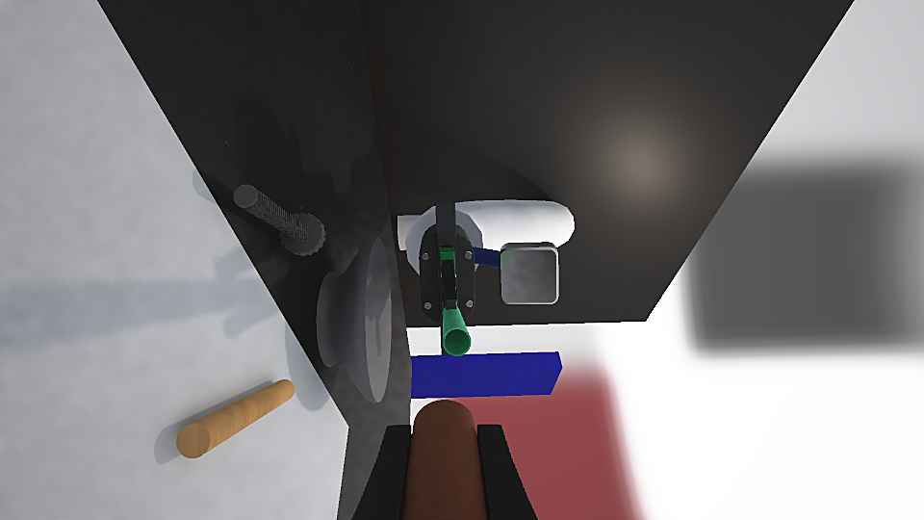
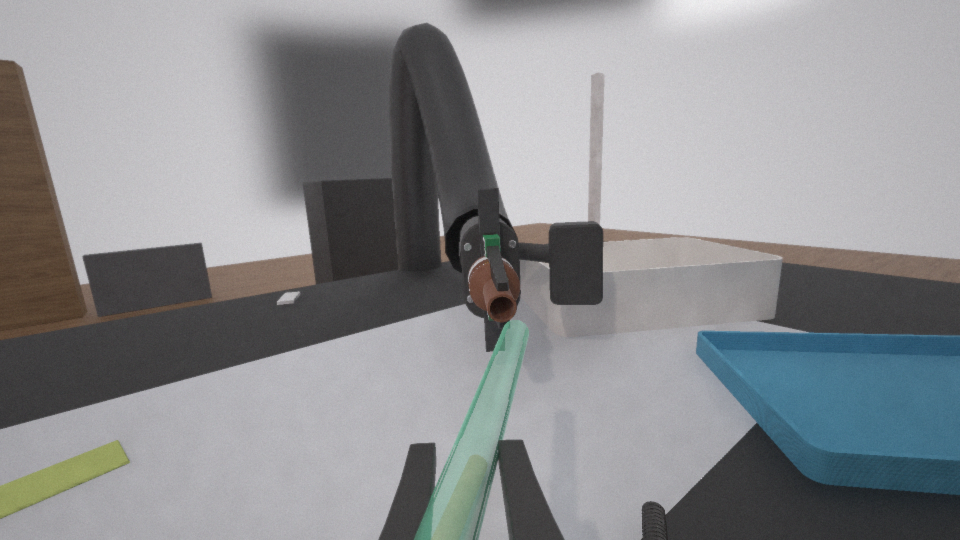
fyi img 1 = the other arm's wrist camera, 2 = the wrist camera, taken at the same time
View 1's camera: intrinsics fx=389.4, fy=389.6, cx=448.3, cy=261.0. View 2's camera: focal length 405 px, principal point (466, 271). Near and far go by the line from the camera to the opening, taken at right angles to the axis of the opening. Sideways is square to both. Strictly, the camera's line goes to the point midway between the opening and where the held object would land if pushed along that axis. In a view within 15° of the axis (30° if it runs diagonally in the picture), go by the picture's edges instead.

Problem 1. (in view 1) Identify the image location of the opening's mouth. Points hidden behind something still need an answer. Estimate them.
(444, 426)

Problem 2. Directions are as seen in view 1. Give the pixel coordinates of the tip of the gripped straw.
(456, 341)

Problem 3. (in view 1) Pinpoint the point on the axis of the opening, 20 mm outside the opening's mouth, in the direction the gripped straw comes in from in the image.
(444, 378)

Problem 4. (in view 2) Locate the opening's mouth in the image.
(502, 308)

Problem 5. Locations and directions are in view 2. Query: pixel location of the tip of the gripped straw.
(515, 332)

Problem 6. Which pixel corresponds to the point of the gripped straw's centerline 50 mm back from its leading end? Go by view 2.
(489, 410)

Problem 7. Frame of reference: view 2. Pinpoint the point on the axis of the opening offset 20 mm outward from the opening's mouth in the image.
(507, 323)

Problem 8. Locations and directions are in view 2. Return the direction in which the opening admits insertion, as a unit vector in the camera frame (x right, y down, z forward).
[-0.02, -0.21, 0.98]

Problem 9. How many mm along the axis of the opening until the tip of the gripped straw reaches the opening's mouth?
41.3 mm

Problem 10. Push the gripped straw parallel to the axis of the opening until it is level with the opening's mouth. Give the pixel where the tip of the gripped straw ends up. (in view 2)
(503, 299)

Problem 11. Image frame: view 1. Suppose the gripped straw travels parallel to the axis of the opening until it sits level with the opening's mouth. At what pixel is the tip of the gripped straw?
(463, 423)

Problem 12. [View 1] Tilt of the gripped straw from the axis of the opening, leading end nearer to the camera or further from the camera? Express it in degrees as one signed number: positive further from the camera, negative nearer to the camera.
-14.9

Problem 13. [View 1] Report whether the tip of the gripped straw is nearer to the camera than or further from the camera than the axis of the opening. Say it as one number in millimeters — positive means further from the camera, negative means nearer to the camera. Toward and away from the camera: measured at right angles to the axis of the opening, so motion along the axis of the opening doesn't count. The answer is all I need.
-0.6
